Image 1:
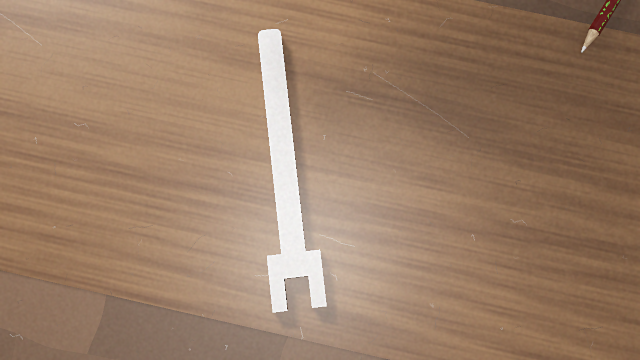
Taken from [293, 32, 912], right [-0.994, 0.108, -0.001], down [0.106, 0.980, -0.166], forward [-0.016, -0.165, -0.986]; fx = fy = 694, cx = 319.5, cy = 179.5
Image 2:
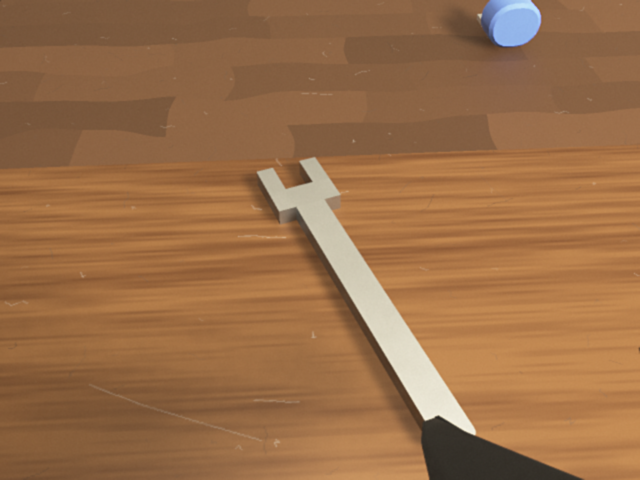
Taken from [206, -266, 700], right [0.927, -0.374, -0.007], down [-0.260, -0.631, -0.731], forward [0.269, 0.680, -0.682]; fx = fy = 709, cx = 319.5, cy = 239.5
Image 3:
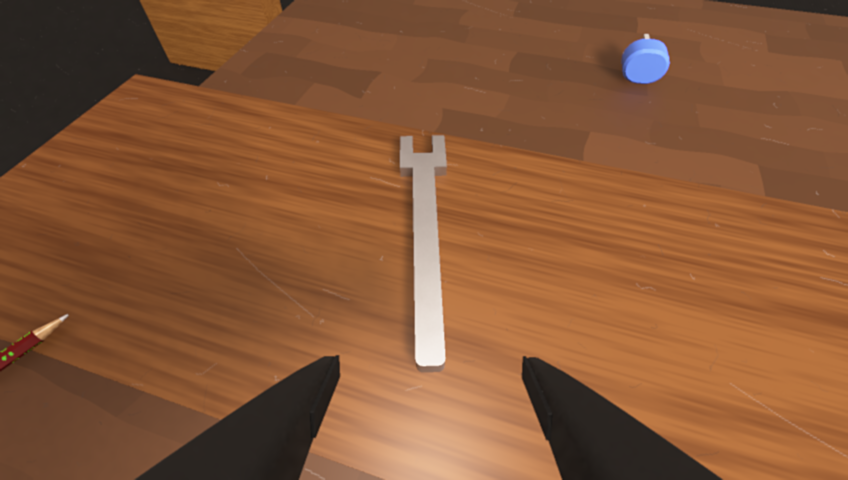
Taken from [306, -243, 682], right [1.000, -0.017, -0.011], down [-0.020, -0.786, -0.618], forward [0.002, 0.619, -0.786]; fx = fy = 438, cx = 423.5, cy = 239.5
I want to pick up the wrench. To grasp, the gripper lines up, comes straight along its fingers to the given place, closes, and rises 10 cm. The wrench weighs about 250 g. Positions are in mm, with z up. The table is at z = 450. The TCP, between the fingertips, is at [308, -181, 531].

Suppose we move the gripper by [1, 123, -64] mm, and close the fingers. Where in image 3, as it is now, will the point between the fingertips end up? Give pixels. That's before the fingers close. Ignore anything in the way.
[427, 221]

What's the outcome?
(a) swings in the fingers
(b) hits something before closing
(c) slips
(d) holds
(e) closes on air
e

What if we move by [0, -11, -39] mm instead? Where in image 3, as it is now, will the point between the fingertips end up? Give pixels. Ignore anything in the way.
[431, 428]

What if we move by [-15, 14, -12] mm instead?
[393, 344]

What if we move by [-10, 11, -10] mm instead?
[404, 350]

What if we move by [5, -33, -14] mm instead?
[448, 478]
